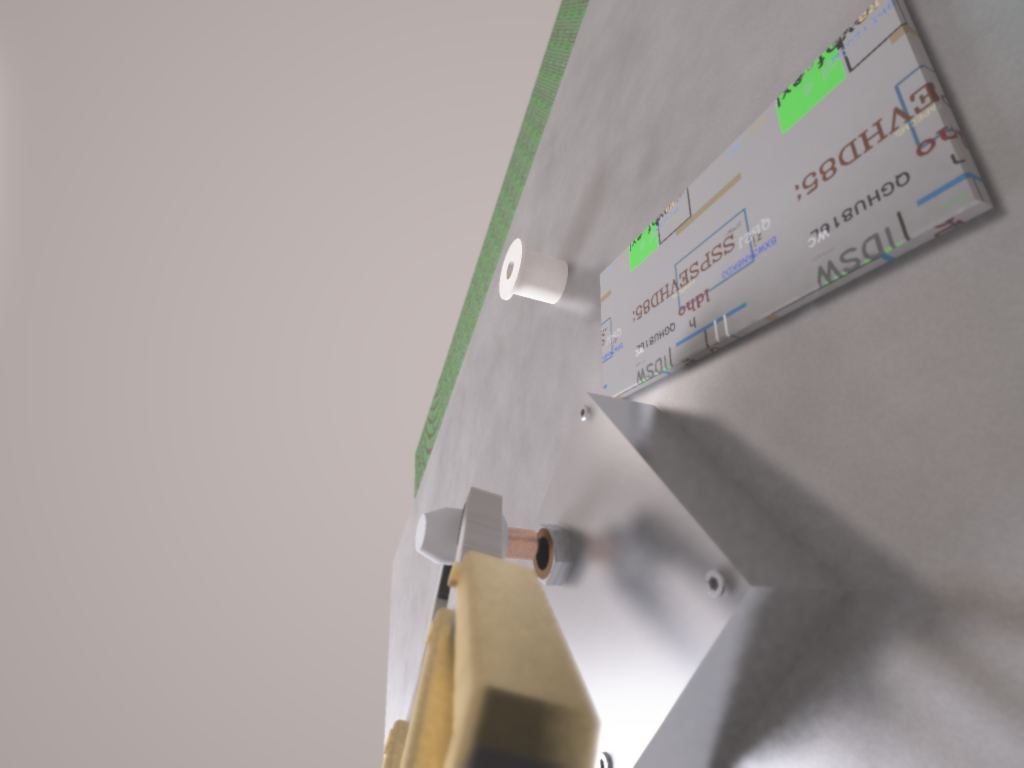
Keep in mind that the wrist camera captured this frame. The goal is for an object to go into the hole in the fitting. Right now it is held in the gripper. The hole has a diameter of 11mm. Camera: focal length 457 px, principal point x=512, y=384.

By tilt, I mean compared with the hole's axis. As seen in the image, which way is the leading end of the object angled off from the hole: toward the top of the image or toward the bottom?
bottom

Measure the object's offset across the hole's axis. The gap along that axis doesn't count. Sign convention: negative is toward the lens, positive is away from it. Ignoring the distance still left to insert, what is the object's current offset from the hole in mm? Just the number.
1.6

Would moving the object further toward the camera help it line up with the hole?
Yes

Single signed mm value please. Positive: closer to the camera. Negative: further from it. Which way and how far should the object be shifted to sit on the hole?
1.6

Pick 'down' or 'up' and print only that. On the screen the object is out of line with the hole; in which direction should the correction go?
down

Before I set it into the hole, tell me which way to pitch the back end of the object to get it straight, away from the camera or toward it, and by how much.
Away from the camera by 3°

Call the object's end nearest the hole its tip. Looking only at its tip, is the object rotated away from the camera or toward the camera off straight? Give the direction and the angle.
Away from the camera, 3°
